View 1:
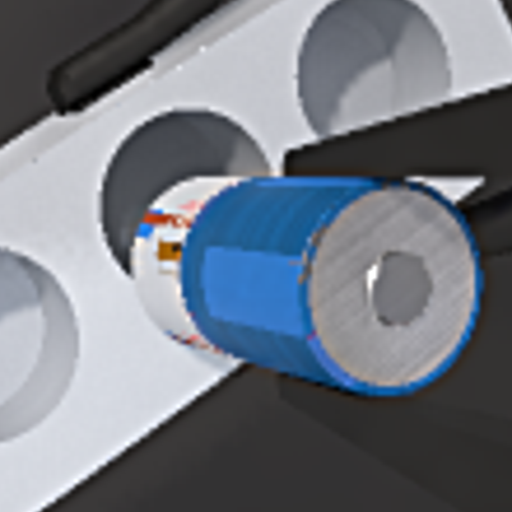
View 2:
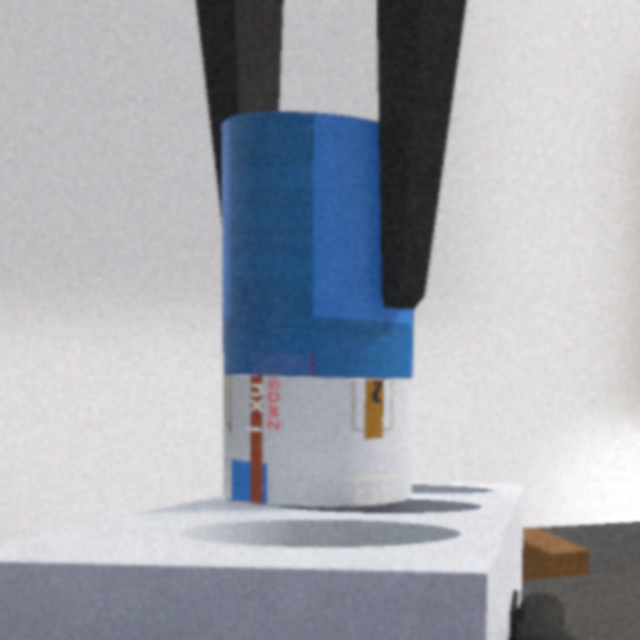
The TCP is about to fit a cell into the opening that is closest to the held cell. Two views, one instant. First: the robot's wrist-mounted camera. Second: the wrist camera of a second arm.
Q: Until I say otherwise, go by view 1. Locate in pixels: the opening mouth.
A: [190, 204]

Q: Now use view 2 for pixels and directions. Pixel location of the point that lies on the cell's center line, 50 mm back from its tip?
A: [321, 132]

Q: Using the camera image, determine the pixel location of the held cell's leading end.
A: [319, 497]

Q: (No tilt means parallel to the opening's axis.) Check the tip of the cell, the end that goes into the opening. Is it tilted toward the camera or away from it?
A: Away from it

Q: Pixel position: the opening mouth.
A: [379, 504]

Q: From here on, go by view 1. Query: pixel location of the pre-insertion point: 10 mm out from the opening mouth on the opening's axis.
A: [218, 208]

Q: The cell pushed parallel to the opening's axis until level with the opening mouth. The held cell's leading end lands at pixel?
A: [208, 261]

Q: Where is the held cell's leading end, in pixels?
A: [210, 262]

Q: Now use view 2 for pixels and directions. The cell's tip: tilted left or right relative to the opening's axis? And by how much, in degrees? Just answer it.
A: 0°

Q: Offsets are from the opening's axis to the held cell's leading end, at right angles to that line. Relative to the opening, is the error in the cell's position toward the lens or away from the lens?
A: Away from the lens

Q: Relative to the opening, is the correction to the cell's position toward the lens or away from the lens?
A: Toward the lens

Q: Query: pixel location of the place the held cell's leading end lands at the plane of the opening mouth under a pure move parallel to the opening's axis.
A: [319, 502]

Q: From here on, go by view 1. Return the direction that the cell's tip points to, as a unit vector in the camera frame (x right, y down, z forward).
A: [-0.45, -0.01, 0.89]

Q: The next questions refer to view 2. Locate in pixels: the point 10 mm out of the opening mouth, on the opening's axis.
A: [380, 433]

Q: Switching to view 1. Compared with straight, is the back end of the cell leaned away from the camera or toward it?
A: Away from the camera

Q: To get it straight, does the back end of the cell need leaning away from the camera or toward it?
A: Toward the camera
